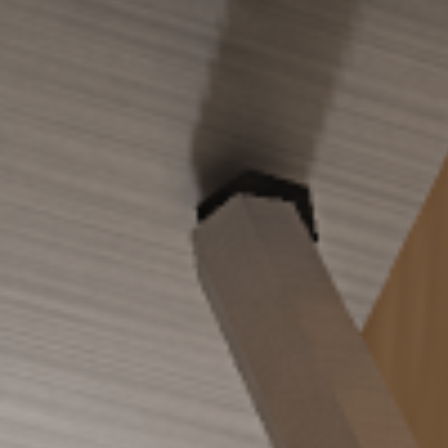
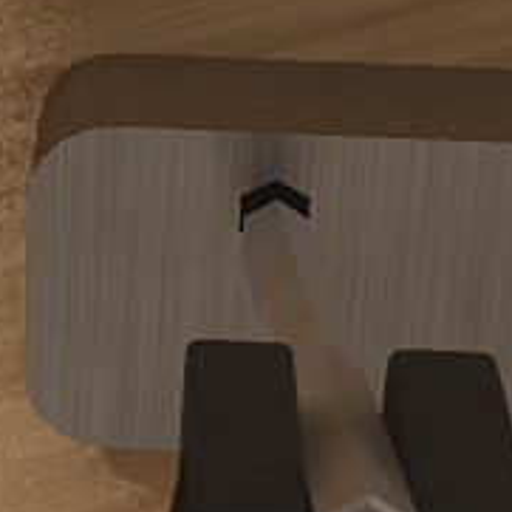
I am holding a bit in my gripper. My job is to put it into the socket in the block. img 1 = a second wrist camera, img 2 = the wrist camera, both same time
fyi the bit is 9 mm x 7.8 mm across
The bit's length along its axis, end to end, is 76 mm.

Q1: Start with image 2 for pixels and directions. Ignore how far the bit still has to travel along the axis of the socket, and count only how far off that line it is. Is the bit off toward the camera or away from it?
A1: away
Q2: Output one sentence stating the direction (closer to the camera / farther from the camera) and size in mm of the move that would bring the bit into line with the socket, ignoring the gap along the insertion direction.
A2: Move it 1 mm closer to the camera.
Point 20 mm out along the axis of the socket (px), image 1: (287, 389)
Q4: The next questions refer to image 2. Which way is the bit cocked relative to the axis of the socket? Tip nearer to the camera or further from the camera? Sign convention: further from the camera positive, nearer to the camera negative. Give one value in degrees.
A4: 12
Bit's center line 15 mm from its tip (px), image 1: (307, 370)
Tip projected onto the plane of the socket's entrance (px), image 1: (240, 219)
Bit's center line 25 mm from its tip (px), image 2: (296, 309)
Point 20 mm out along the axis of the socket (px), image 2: (287, 306)
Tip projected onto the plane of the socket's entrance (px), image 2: (273, 225)
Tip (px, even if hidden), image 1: (243, 236)
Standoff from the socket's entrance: 2 mm
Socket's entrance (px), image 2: (274, 215)
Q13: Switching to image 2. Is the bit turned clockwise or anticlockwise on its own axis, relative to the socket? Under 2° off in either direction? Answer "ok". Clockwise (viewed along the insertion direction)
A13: ok
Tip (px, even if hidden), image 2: (274, 234)
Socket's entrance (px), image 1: (257, 224)
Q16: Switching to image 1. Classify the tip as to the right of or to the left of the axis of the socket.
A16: Left
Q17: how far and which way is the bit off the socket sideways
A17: 1 mm left
